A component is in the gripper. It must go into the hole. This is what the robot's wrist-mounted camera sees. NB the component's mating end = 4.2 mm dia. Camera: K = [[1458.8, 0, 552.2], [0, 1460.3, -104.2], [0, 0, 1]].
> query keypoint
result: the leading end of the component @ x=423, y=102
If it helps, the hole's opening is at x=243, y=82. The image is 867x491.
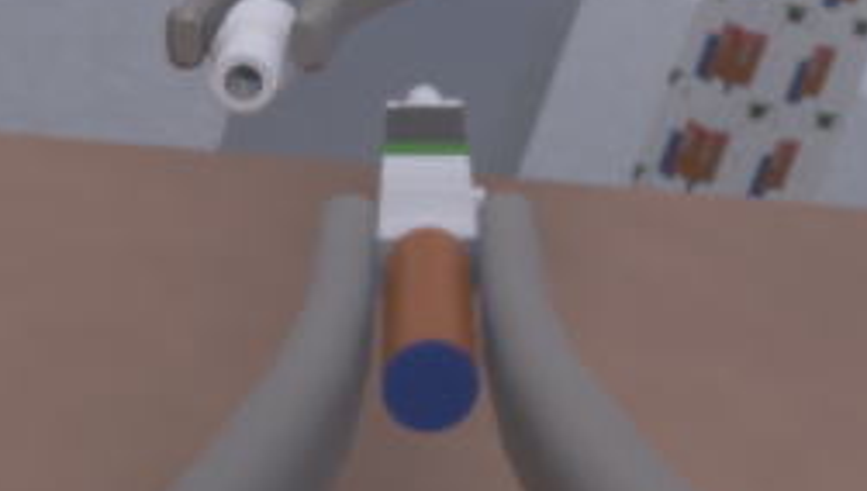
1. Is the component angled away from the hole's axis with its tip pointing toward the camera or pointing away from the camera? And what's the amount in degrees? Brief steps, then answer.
Tip at x=423, y=102
50 mm back along its center line: x=427, y=261
If it were straight, that would be at x=424, y=288
The difference has a component of 26.2 px toward the camera
At about 11.25 px/mm, that's 26.2 / 11.25 = 2.3 mm
Its rear end leans asin(2.3 / 50) = 3° that way, so its tip points away from the camera
Answer: away, 3°
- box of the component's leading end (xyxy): [406, 85, 441, 119]
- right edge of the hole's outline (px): x=262, y=86
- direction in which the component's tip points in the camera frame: [-0.09, -0.13, 0.99]
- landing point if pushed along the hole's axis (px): x=423, y=78
